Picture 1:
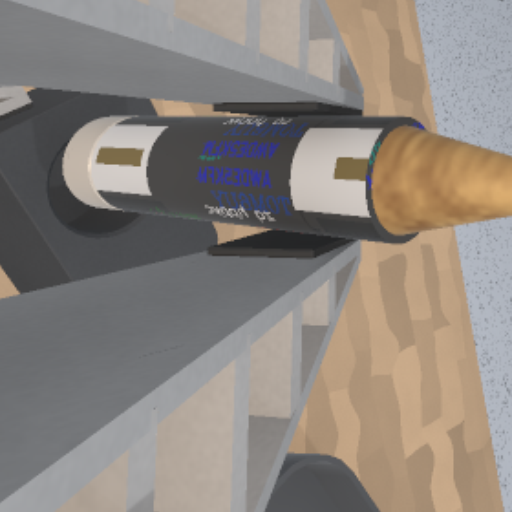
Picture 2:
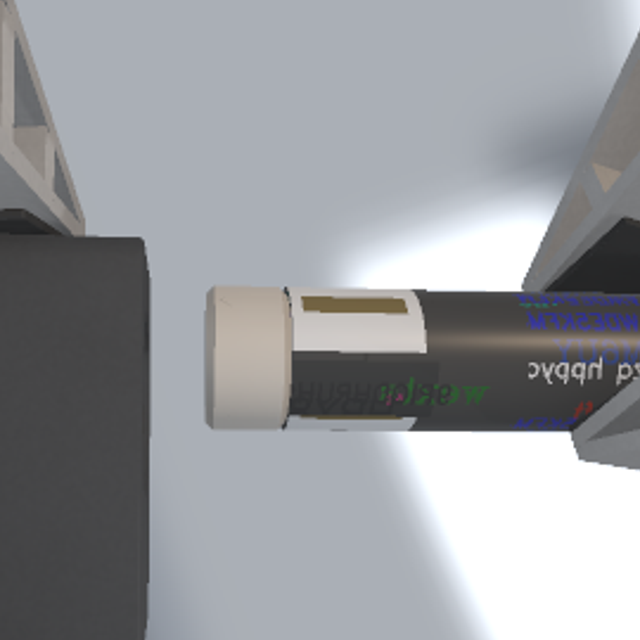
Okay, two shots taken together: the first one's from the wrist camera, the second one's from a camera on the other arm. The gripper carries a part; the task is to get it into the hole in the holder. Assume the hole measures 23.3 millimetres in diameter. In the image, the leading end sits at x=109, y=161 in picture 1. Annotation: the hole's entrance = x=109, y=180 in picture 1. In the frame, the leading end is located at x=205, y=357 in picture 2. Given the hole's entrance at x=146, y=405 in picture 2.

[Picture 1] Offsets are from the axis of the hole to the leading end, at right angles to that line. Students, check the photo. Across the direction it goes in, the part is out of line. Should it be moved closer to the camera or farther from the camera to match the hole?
Farther

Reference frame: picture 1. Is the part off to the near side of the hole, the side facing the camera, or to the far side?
near

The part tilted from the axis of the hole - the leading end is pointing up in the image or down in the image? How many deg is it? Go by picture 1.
Up, 1.3°

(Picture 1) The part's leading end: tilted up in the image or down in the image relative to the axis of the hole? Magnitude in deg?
Up, 1.3°

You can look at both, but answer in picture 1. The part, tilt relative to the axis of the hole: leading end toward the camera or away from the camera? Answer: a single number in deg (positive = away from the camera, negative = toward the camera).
1.3

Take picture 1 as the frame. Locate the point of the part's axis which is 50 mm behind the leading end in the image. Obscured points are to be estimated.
x=287, y=172

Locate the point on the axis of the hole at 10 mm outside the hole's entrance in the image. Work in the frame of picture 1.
x=138, y=181

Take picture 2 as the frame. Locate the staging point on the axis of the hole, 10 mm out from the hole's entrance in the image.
x=221, y=405

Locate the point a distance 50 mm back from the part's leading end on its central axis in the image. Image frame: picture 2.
x=573, y=363

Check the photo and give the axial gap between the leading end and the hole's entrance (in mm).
8 mm

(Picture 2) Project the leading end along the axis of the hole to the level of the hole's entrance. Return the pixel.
x=146, y=357

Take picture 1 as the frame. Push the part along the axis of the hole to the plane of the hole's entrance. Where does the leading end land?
x=87, y=161

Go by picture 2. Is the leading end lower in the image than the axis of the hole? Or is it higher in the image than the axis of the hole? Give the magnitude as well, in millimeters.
Higher, 6 mm

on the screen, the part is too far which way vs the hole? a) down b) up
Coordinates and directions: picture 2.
b

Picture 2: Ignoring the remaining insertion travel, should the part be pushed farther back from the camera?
Yes.

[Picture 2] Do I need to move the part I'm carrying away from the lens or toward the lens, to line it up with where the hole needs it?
I need to move it away from the lens.
